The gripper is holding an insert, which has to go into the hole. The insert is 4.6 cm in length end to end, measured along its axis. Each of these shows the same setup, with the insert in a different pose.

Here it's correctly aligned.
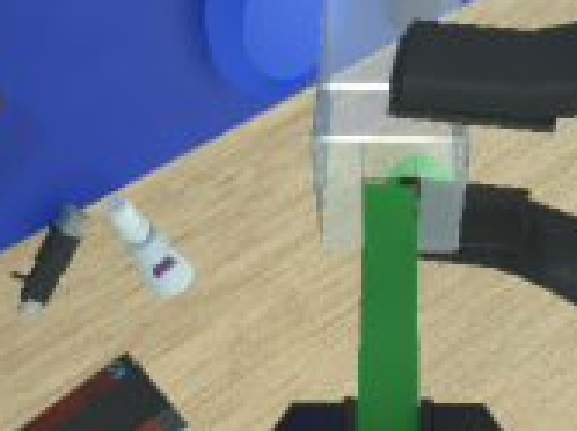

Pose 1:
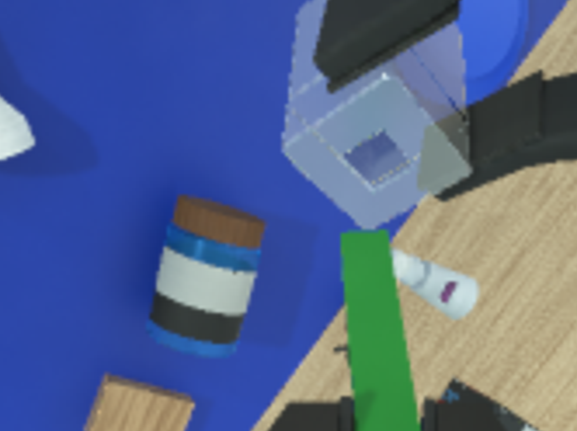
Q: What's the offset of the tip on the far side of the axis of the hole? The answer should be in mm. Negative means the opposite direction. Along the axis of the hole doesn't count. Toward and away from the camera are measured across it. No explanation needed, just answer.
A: 7.8

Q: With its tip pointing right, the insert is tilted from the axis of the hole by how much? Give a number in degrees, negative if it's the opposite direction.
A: -5.0
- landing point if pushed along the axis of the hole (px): (366, 200)

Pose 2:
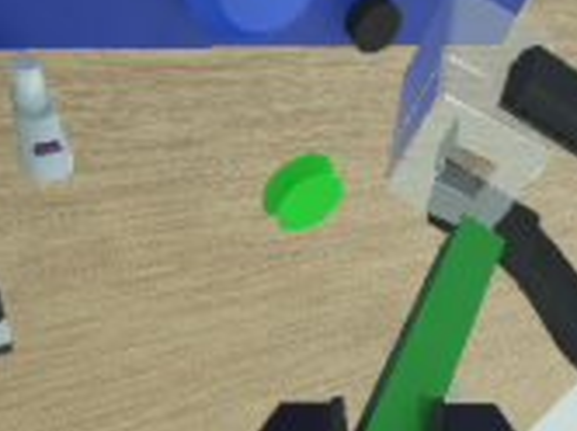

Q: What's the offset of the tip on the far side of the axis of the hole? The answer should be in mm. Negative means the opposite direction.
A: -4.3

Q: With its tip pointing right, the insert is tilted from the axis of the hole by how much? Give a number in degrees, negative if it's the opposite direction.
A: 11.9
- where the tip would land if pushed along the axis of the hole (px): (478, 152)

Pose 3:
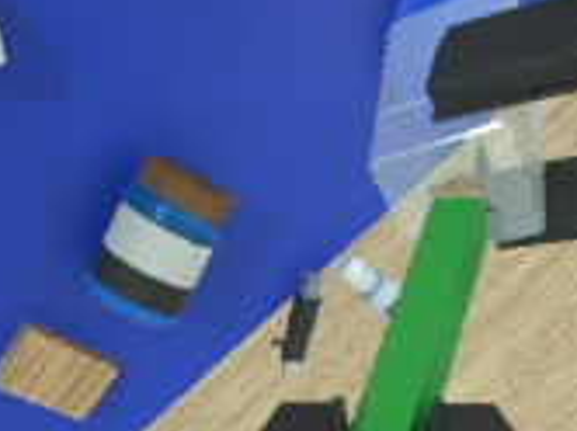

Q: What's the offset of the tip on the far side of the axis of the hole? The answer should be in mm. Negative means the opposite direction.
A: -1.8

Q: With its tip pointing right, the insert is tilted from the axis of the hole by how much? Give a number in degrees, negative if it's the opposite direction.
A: 10.5
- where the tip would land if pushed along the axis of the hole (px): (462, 191)

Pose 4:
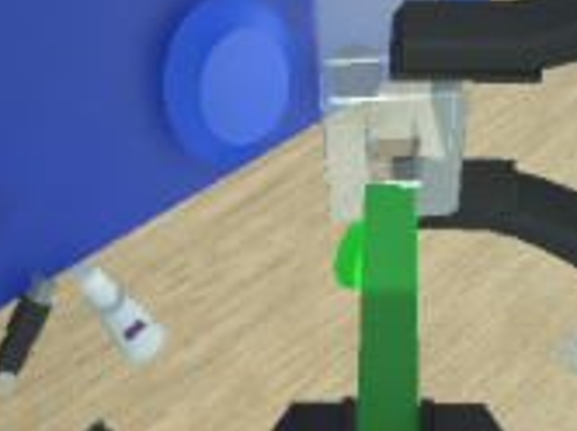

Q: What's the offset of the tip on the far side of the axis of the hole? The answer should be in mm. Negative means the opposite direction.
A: -1.8

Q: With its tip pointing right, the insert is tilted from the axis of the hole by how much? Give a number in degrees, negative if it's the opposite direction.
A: 6.9
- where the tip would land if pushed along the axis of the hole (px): (382, 155)

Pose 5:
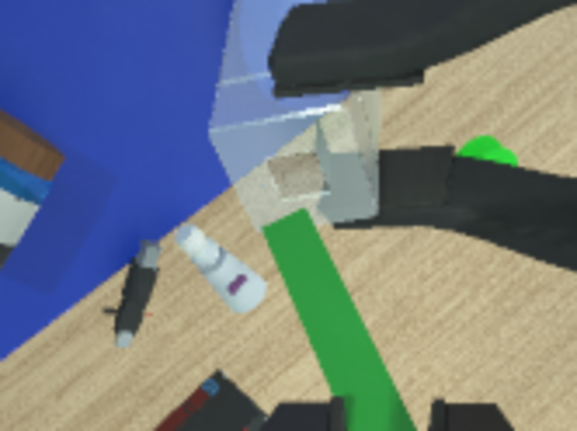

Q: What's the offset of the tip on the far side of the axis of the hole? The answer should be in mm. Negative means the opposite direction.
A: 0.0

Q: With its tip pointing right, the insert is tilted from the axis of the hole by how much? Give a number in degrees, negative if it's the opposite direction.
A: -19.8
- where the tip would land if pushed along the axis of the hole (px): (297, 177)

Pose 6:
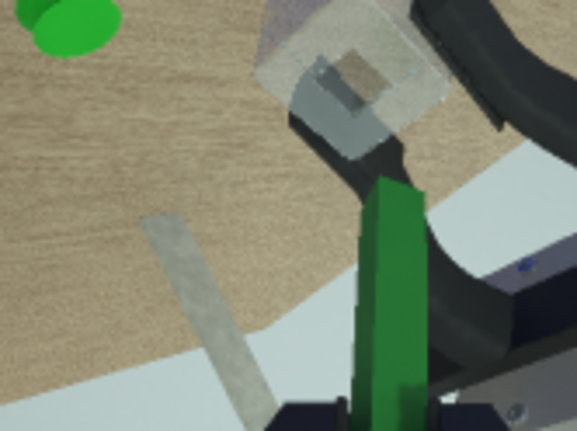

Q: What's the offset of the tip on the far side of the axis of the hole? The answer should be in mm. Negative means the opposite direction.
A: 6.2

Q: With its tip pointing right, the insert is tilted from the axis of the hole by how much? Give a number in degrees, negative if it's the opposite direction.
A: -1.9
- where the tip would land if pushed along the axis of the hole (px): (398, 123)

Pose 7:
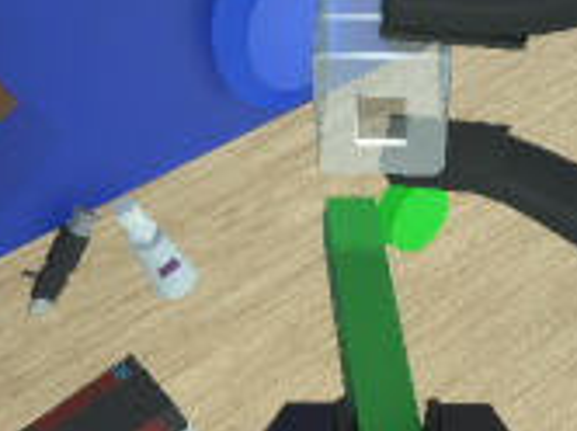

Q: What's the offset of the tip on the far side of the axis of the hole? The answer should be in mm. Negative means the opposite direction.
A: 1.3

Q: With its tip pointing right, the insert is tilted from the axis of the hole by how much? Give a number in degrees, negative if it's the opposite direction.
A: -8.7
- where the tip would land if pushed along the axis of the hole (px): (353, 125)
